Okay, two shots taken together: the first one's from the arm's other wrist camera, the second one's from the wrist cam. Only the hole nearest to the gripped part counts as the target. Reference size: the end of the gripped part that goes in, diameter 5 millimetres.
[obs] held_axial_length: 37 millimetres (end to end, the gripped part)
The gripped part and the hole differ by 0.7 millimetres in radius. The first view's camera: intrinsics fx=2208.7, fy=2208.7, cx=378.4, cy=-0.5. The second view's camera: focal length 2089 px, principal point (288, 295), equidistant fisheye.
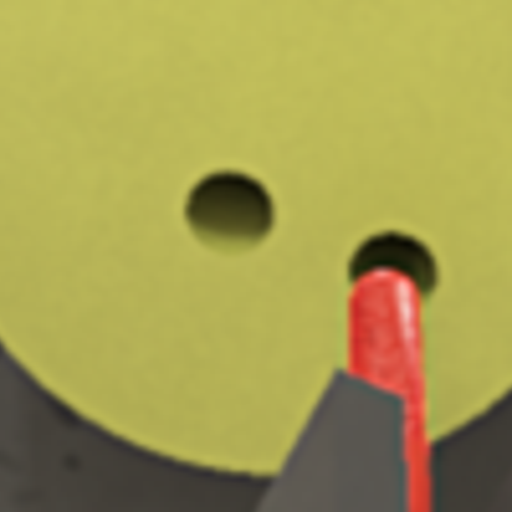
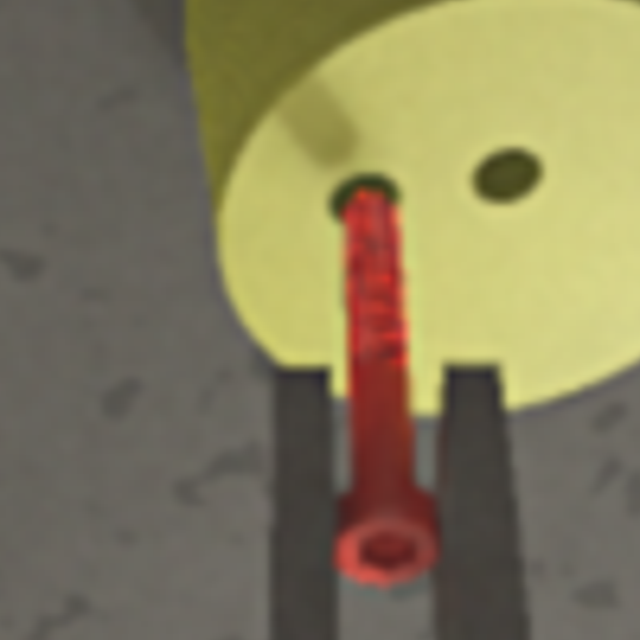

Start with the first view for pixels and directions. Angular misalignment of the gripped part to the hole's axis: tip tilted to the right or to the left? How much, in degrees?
7° left

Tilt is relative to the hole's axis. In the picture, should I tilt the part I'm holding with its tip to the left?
No

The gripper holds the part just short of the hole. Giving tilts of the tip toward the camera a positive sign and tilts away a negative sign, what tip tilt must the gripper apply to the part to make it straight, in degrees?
-5°

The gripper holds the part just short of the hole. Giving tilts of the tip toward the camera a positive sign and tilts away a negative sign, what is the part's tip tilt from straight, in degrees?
+5°

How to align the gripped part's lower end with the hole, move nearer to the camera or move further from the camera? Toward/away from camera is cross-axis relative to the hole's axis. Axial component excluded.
nearer

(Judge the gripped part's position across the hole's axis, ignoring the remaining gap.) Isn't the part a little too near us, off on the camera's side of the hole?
No
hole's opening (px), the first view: (393, 273)
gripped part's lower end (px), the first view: (383, 303)
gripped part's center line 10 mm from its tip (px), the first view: (385, 379)
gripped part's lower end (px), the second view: (371, 216)
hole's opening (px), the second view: (365, 201)
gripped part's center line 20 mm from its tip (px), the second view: (379, 383)
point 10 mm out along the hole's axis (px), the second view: (385, 282)
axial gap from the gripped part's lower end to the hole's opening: 3.1 mm
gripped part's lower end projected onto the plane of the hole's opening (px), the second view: (364, 192)
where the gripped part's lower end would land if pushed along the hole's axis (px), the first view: (387, 285)

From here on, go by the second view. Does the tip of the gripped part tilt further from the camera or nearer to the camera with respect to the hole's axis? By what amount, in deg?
5° further

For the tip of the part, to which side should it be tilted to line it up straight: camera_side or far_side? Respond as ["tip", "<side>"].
["tip", "camera_side"]
